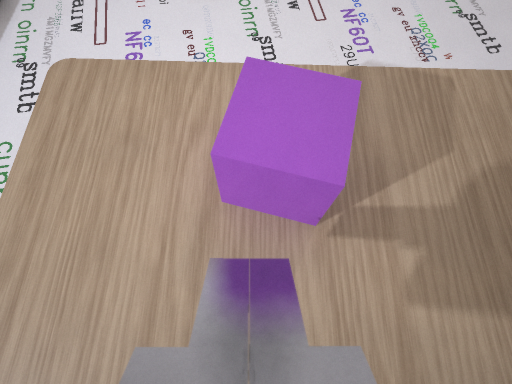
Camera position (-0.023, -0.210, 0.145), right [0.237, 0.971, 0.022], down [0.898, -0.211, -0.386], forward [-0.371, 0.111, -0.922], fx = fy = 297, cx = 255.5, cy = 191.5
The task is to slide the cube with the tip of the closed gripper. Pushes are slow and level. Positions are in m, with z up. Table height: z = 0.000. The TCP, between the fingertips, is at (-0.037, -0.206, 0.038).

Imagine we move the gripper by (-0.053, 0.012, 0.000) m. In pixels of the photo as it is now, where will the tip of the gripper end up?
(248, 138)

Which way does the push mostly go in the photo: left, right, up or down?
up

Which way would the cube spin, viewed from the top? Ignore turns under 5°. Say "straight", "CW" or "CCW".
CW

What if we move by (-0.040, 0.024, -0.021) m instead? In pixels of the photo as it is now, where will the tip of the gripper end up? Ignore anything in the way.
(279, 180)

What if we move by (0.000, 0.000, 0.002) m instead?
(249, 269)

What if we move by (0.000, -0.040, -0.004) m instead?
(137, 299)

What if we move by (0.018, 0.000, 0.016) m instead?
(263, 325)

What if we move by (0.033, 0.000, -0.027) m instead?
(268, 363)

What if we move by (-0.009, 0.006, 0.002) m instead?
(259, 241)
